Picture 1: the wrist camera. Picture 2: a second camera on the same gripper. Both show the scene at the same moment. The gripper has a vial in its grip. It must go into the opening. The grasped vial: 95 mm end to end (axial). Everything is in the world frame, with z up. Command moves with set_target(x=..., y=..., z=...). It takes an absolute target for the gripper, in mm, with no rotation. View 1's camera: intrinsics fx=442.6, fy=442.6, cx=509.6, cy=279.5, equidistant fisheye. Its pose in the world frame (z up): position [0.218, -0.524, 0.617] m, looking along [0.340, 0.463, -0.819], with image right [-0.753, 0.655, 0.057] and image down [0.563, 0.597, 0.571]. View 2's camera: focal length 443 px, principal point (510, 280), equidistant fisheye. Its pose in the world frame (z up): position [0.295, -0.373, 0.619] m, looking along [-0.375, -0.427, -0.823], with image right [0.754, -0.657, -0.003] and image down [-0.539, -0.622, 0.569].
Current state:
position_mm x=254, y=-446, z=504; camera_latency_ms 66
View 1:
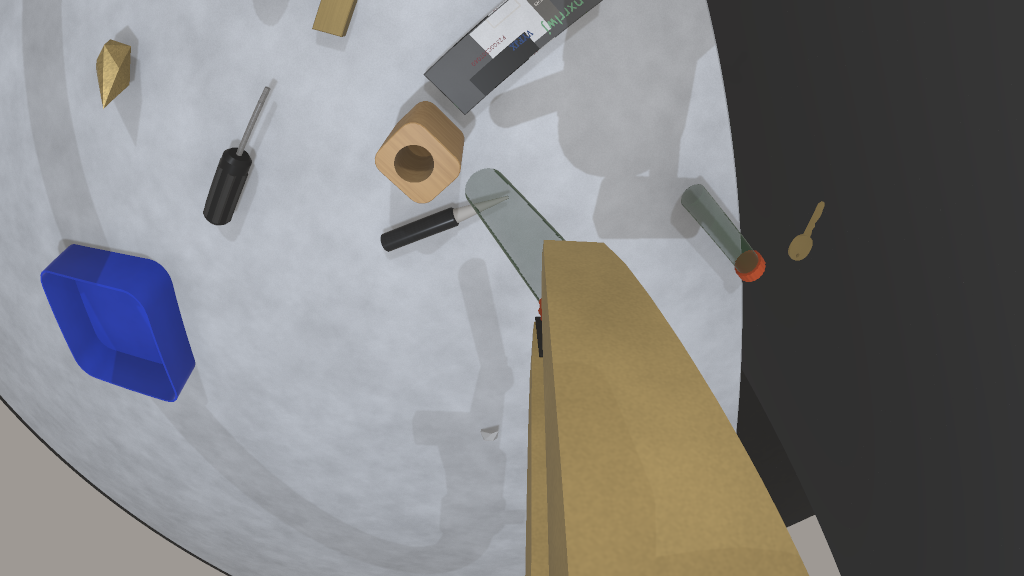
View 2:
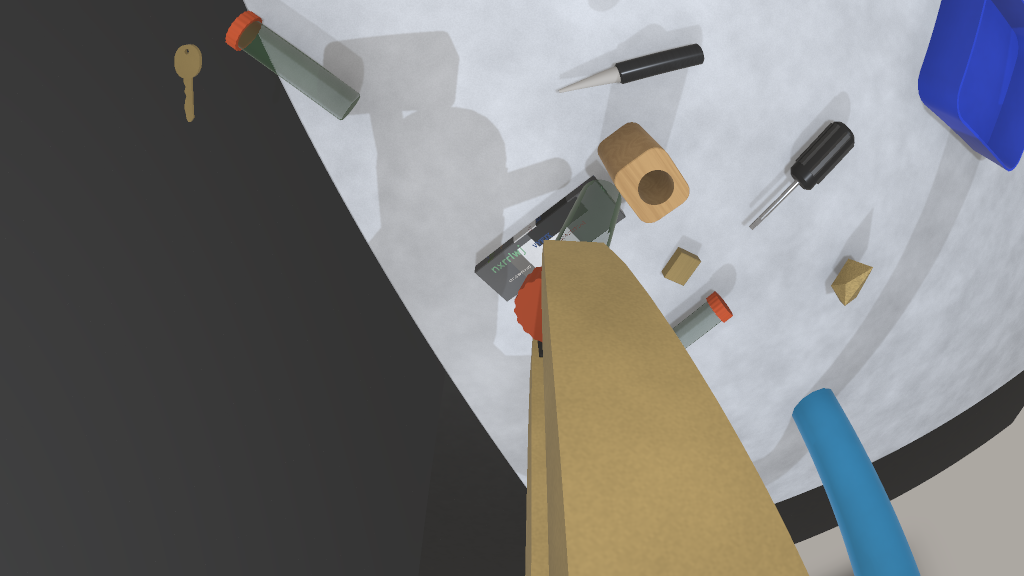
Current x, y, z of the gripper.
x=254, y=-446, z=504
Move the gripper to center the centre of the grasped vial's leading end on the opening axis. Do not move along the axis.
set_target(x=279, y=-473, z=504)
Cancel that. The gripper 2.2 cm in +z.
set_target(x=254, y=-446, z=526)
